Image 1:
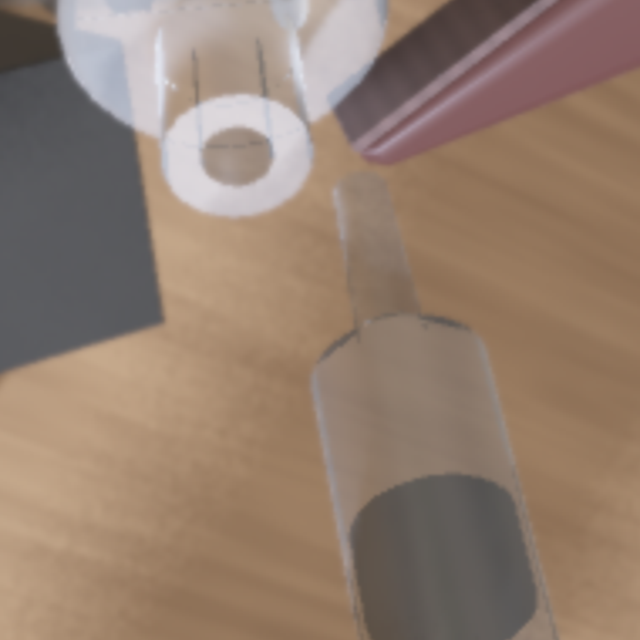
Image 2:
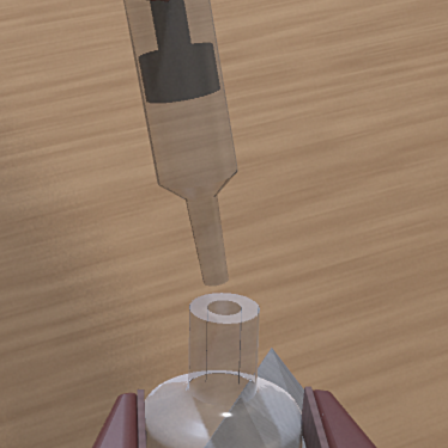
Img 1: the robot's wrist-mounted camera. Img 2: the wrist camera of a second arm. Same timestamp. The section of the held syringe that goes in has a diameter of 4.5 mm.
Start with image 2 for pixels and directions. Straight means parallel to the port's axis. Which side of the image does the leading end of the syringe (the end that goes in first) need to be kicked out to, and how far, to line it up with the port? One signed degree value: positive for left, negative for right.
11°
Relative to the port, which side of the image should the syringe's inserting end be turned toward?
Left
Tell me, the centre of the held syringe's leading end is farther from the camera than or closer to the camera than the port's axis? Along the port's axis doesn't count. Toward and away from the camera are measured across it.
closer
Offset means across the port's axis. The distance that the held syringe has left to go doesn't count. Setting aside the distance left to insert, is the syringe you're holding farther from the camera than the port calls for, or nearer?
Nearer
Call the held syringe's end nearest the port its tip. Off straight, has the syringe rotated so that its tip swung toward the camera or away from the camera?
Toward the camera
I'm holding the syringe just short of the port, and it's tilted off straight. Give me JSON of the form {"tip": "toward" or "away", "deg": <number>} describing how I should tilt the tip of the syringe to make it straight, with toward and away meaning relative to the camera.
{"tip": "away", "deg": 2}
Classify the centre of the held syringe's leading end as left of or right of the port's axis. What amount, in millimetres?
left, 1.3 mm
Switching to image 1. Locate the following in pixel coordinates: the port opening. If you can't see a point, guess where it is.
[237, 156]
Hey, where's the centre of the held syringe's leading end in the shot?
[360, 189]
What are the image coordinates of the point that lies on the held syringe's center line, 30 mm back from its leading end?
[442, 567]
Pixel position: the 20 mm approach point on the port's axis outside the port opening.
[255, 345]
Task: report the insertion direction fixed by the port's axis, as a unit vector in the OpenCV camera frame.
[-0.07, -0.54, 0.84]
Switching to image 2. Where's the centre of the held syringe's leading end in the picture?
[216, 281]
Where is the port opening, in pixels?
[224, 307]
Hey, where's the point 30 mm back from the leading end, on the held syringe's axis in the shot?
[179, 72]
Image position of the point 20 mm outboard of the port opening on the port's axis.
[227, 182]
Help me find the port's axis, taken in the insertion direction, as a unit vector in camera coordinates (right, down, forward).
[0.00, 0.96, 0.26]
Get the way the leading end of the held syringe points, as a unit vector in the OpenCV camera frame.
[0.18, 0.96, 0.22]
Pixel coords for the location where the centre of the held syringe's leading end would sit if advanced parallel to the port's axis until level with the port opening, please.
[214, 332]
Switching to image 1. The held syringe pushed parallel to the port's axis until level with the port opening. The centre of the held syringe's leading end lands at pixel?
[348, 119]
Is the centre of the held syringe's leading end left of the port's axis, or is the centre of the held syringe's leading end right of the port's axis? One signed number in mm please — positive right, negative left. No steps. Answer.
8.1
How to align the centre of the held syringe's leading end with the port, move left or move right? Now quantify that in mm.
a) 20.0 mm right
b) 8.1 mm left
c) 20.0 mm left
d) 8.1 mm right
b
